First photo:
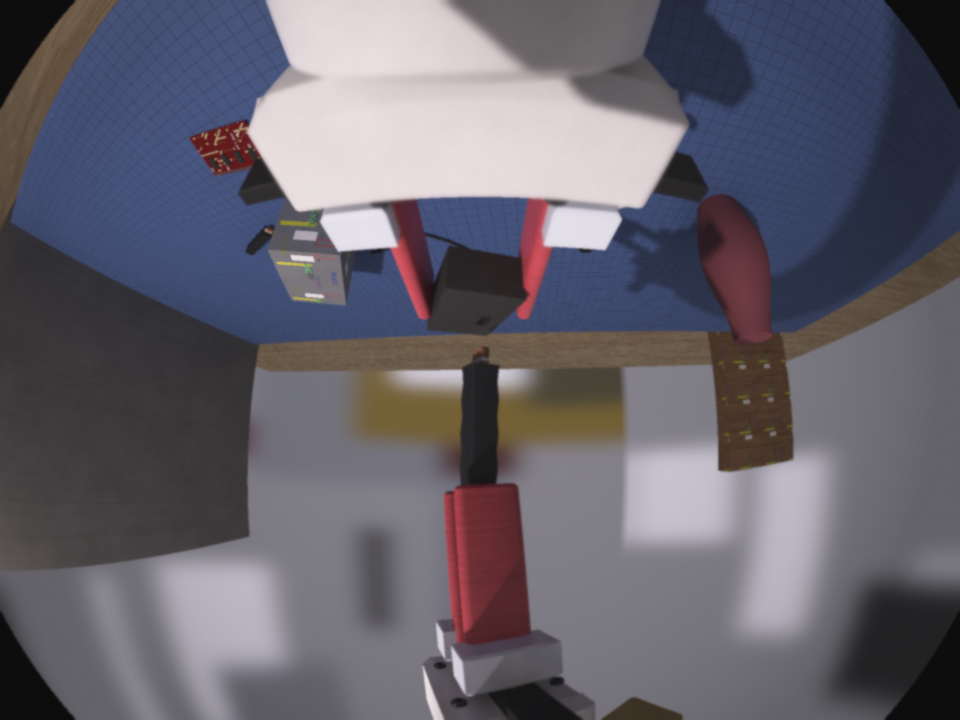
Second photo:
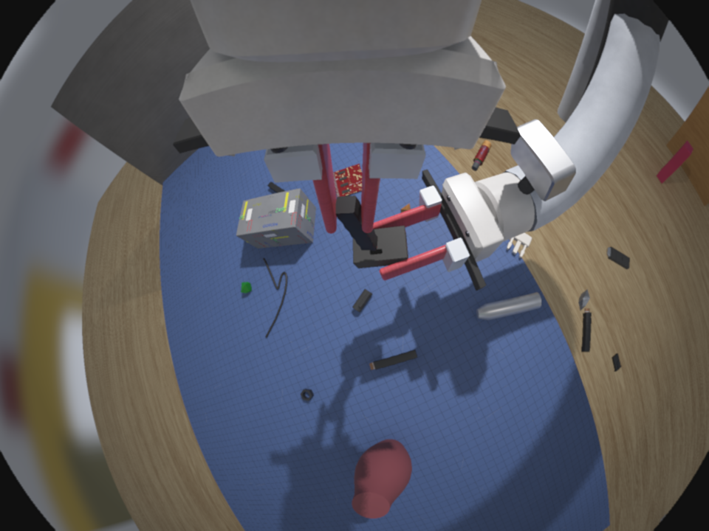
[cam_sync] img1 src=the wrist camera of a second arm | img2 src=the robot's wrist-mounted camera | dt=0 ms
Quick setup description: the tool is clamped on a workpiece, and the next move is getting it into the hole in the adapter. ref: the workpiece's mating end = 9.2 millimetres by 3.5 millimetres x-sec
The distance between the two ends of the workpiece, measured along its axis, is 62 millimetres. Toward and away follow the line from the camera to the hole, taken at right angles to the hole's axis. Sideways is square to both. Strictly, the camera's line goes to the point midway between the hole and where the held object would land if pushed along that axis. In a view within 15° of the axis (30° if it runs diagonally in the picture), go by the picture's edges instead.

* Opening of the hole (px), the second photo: x=376, y=251
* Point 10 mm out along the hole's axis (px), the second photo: x=373, y=247
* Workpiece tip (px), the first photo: x=480, y=349
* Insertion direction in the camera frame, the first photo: [0.02, -0.97, 0.22]
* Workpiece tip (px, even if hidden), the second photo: x=371, y=246
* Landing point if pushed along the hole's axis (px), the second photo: x=374, y=251

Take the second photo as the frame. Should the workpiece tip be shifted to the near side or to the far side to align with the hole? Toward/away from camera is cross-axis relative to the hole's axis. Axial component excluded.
Near side

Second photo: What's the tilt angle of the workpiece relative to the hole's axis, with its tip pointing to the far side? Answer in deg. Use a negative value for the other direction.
0
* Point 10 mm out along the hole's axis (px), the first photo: x=483, y=346
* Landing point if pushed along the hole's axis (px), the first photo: x=481, y=322

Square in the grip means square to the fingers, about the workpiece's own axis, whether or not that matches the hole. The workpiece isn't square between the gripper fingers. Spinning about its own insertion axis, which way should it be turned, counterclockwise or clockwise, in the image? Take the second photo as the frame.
counterclockwise

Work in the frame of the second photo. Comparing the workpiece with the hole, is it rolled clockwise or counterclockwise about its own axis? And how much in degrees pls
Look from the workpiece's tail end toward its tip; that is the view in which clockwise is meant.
Clockwise, 7°

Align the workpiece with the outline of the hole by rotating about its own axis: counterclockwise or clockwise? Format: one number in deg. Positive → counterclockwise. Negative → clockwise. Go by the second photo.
7
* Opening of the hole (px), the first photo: x=483, y=321
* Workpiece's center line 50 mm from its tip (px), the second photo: x=352, y=215
